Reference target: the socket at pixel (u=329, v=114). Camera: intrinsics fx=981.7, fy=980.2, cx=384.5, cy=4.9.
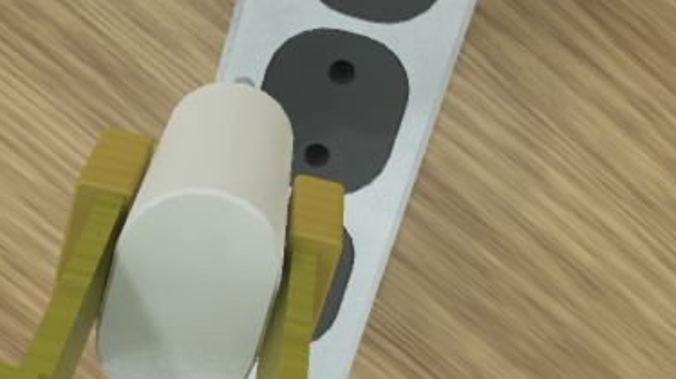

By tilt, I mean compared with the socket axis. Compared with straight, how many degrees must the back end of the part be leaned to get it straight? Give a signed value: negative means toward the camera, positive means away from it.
+4.0°

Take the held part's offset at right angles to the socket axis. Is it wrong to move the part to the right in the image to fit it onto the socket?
No
